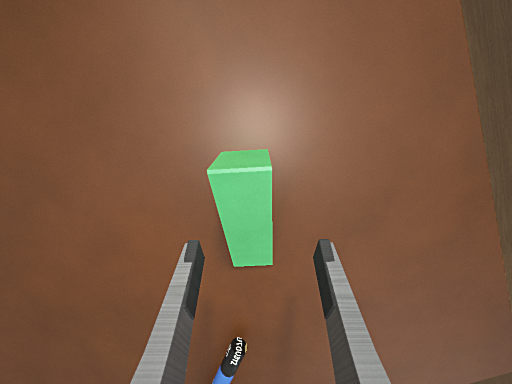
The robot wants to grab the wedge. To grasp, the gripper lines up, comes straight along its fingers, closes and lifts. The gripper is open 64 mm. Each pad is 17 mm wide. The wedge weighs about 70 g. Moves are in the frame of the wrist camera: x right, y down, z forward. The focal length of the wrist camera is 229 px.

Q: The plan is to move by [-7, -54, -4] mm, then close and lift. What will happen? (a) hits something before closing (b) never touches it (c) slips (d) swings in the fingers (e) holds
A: e

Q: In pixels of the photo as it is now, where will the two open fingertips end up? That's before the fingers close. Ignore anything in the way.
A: [188, 153] and [304, 152]
